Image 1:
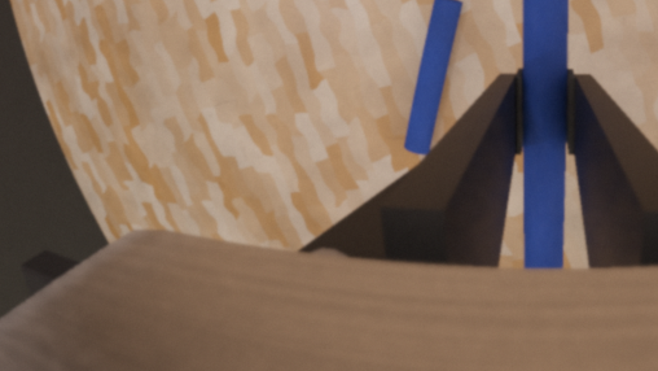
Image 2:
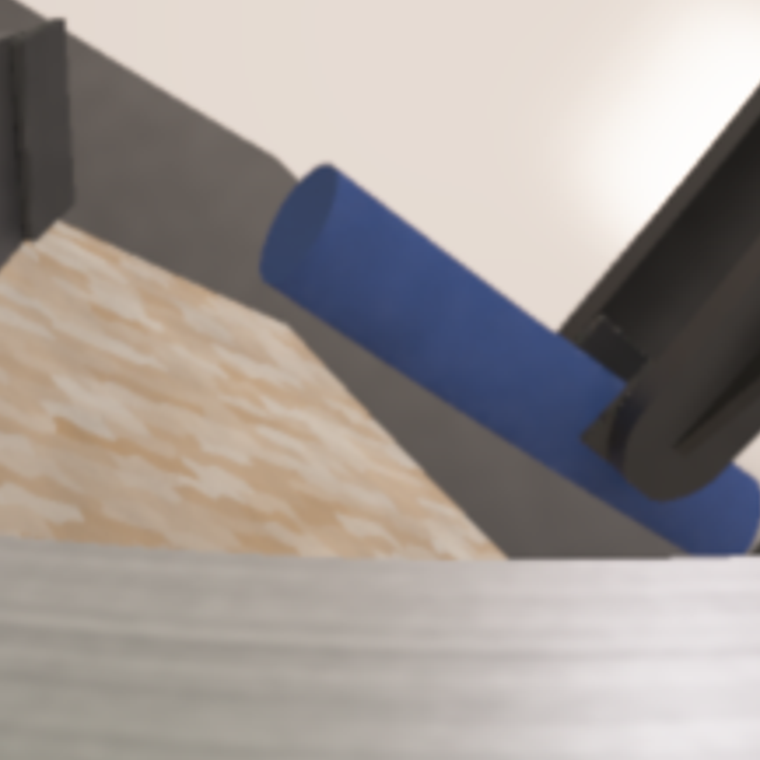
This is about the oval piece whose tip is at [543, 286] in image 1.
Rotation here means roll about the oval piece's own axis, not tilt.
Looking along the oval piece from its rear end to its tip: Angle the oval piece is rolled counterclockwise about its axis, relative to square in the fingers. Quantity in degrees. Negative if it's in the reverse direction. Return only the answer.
-29.7
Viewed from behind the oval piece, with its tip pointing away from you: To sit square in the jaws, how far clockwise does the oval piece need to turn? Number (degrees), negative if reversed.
-29.7
